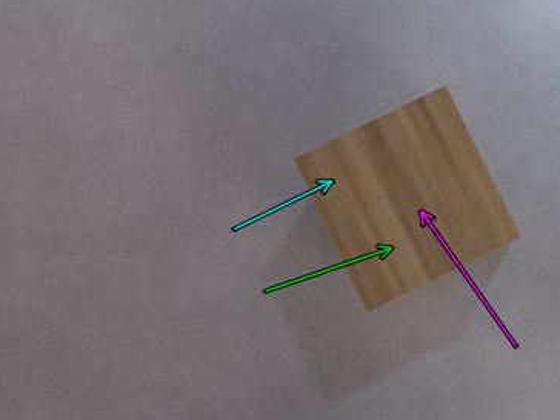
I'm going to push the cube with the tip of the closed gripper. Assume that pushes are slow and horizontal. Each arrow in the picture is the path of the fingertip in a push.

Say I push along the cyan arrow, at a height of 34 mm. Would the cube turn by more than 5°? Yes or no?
Yes
